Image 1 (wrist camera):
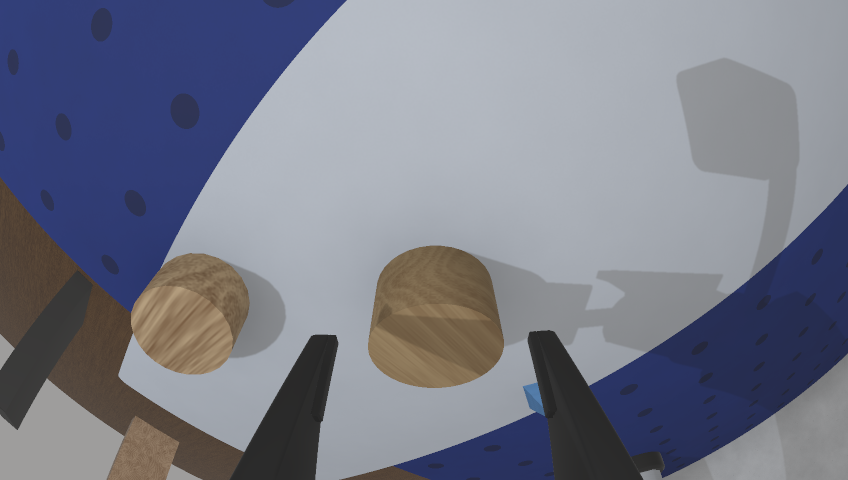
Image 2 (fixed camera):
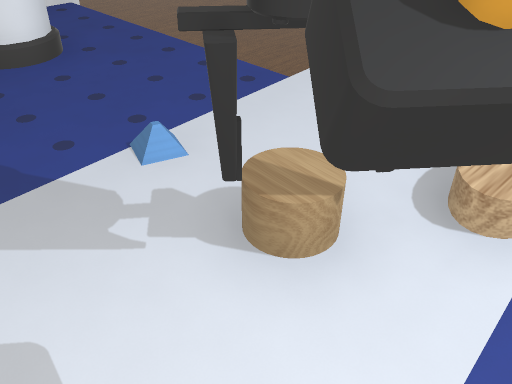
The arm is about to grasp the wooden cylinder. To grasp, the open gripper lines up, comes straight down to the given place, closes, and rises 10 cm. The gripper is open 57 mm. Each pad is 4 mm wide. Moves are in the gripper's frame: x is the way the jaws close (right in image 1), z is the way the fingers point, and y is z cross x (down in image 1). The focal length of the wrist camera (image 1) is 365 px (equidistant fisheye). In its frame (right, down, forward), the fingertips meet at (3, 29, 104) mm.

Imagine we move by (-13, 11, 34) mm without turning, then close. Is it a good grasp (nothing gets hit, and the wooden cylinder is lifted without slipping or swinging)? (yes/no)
no
